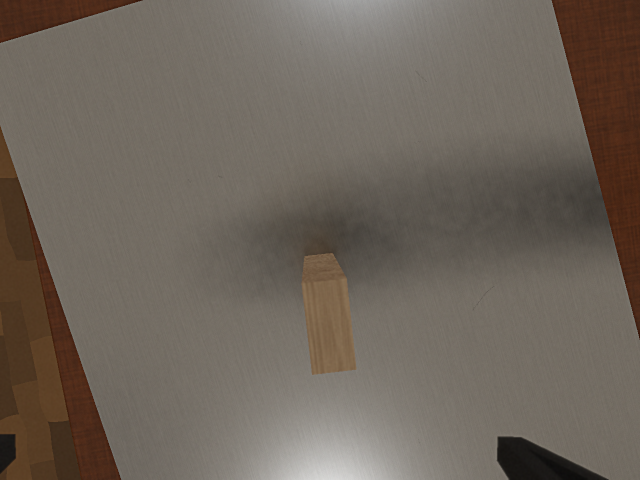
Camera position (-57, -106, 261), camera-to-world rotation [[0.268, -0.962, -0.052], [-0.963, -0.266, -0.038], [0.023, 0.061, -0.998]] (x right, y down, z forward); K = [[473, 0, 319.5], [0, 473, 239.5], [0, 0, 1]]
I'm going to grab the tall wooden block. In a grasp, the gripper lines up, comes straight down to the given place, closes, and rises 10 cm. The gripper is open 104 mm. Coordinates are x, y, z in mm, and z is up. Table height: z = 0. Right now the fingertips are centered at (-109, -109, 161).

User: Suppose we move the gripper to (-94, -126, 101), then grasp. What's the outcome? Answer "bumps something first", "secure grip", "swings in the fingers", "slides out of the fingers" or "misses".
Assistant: misses
